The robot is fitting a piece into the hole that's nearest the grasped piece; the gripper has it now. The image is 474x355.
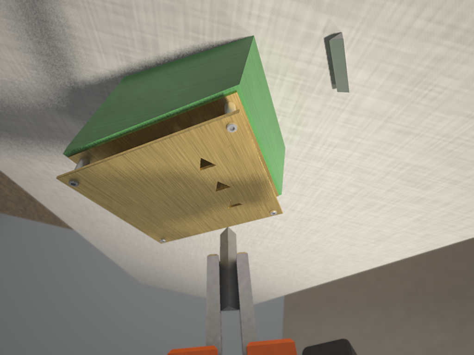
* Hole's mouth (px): (221, 186)
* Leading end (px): (228, 231)
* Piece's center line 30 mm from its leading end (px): (229, 303)
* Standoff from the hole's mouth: 28.8 mm
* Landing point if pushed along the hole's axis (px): (225, 182)
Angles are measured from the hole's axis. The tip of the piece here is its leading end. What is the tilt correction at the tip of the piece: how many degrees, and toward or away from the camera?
6° toward the camera
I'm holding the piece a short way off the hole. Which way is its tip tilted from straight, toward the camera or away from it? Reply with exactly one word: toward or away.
away
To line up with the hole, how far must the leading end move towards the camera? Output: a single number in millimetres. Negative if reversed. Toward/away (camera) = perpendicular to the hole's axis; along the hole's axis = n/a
-4.1
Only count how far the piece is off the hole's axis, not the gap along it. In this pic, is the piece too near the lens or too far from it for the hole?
Too near
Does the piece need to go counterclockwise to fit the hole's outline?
Yes
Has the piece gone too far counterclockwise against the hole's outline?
No
